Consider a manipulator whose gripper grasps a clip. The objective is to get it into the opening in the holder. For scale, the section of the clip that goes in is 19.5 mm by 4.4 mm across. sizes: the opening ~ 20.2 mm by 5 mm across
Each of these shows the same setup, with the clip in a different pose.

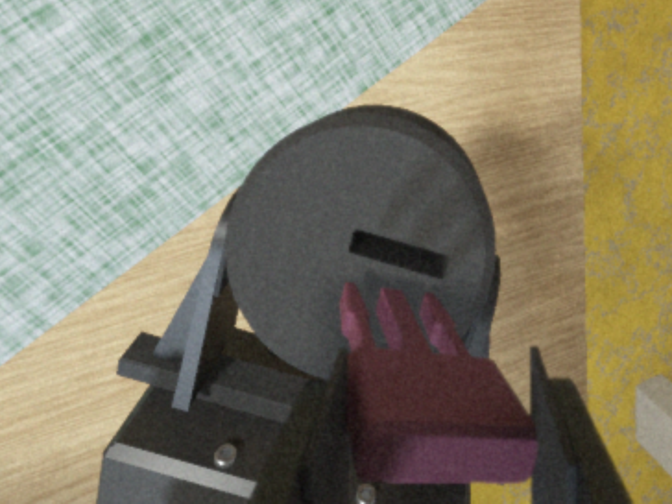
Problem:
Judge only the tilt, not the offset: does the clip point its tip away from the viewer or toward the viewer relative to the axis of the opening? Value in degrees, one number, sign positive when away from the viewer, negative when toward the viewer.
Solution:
-2
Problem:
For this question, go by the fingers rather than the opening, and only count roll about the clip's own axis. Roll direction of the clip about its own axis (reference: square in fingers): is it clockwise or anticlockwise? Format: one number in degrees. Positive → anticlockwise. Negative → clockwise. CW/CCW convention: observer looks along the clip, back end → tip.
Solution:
-16
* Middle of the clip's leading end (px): [388, 298]
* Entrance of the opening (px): [399, 254]

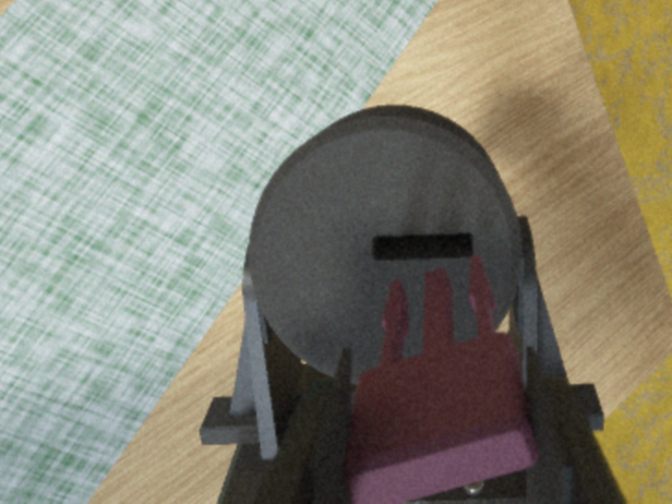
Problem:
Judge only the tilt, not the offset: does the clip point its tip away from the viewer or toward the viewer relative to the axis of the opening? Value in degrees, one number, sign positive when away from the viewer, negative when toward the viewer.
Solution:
-10
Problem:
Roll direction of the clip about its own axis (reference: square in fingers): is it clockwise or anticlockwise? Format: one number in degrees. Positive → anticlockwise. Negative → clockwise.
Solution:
+18
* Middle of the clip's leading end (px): [438, 278]
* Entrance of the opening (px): [423, 246]

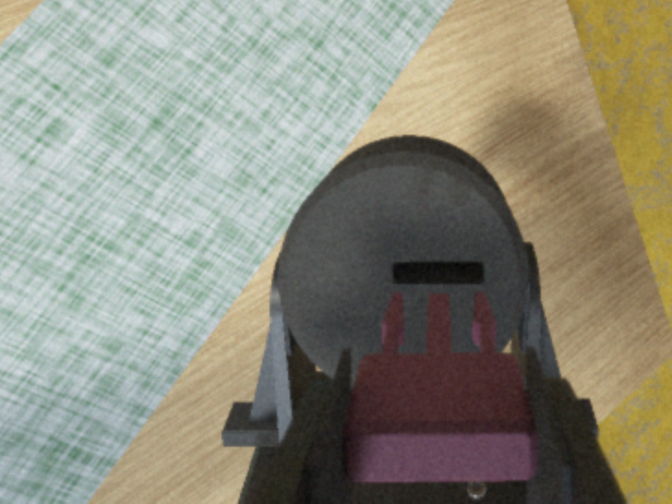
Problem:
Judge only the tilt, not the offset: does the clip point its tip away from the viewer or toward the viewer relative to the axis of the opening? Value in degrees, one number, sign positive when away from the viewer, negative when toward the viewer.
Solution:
0
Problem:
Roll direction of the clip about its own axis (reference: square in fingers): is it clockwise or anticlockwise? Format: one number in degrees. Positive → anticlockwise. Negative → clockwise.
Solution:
0
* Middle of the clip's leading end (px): [438, 304]
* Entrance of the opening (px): [438, 272]

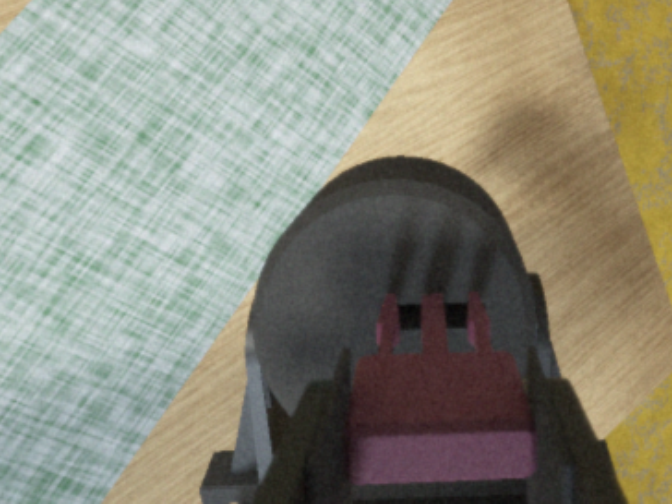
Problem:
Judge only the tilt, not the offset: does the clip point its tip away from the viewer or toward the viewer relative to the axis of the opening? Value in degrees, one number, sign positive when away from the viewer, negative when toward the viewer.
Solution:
0
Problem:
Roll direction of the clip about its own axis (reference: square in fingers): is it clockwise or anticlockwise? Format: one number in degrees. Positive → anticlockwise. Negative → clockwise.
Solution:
0
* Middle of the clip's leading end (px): [432, 304]
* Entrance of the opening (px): [433, 316]

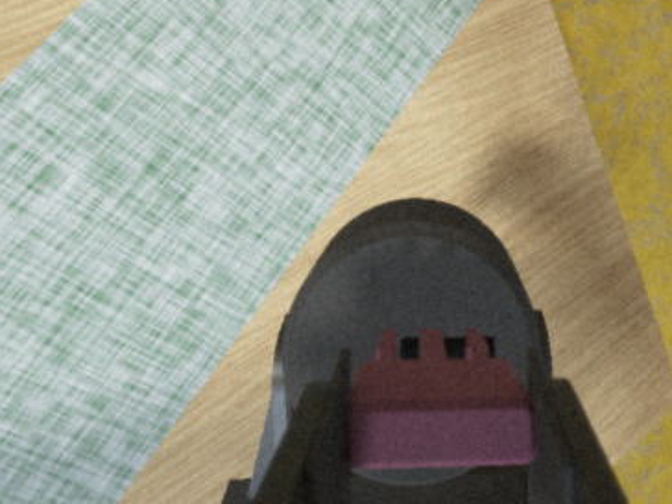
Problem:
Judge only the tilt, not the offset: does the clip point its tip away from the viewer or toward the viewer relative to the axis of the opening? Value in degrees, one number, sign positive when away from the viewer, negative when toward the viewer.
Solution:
+10
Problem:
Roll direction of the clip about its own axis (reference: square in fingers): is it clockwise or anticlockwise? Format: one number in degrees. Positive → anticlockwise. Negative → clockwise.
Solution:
0
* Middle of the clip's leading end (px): [430, 340]
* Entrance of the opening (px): [448, 348]

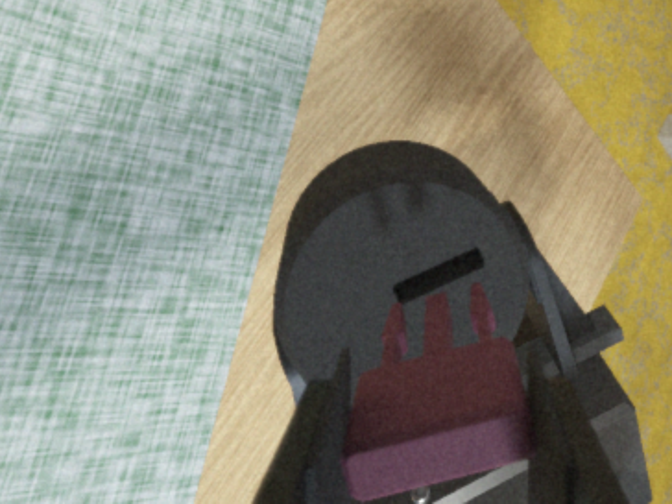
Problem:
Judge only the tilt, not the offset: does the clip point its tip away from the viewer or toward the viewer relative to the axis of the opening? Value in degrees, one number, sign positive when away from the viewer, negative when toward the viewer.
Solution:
+8
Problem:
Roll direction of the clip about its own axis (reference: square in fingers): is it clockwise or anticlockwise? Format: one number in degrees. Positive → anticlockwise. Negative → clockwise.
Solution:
+14
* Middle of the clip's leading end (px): [438, 304]
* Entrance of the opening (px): [439, 275]

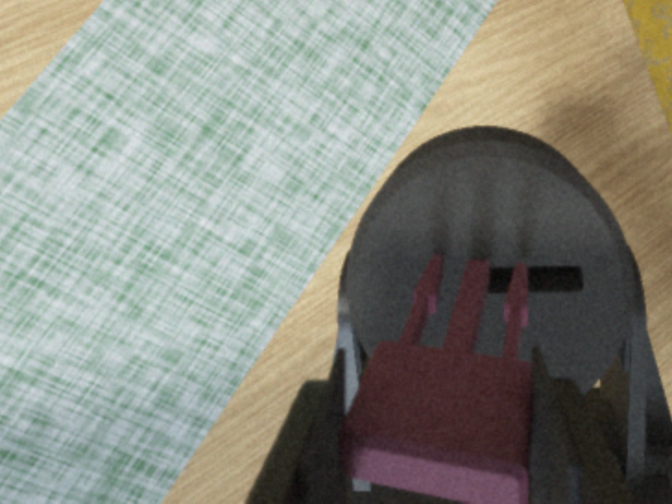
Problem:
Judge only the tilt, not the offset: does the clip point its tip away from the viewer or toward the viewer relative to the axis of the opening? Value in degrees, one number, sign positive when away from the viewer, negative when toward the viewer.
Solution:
-15
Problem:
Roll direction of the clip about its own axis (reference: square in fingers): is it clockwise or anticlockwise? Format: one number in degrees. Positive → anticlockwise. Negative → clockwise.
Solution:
+2
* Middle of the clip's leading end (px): [478, 268]
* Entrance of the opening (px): [528, 279]

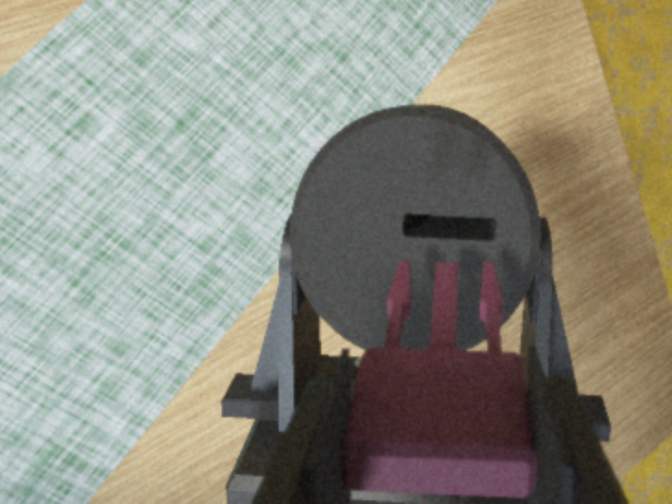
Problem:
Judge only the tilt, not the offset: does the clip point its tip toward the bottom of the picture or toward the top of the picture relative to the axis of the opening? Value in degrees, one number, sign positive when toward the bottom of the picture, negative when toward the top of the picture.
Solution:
-18
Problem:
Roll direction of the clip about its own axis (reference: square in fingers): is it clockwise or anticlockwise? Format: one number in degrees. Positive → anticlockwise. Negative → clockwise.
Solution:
0
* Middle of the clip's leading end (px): [447, 271]
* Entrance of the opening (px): [449, 227]
